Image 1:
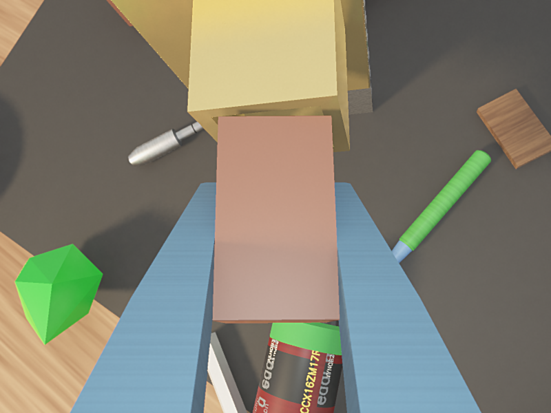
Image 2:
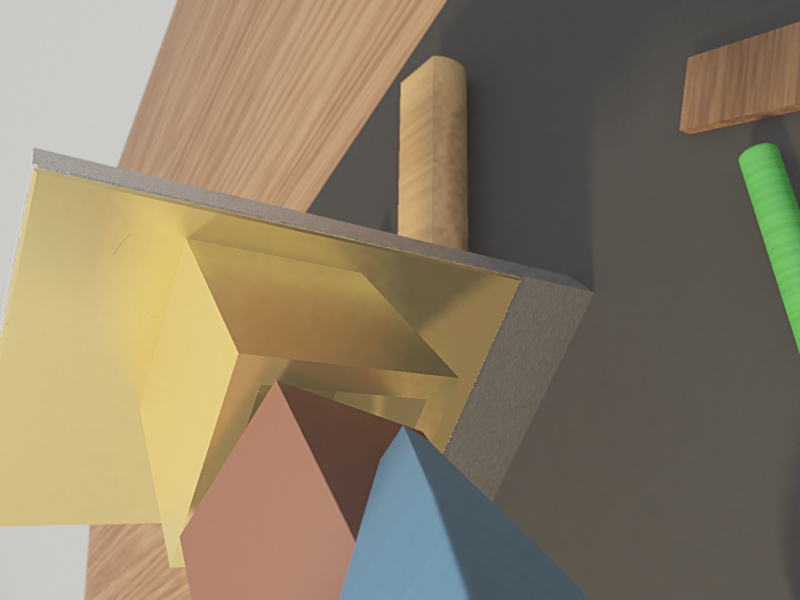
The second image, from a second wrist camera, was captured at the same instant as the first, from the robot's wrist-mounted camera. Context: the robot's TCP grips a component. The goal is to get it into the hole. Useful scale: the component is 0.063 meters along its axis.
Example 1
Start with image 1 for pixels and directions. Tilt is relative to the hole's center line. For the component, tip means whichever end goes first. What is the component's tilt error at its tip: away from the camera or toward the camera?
The tip is off by 2° away from the camera.
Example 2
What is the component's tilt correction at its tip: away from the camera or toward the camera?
The tip needs 2° toward the camera.
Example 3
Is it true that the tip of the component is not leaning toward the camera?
Yes
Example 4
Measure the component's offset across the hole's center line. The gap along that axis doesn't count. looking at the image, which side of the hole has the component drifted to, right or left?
left
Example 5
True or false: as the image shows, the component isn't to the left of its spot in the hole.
False
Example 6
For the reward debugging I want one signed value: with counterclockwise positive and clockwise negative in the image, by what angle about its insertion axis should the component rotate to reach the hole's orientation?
14°
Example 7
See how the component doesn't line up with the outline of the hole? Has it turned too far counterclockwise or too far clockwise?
clockwise
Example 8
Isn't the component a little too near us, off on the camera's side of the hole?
Yes
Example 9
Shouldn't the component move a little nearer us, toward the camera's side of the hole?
No
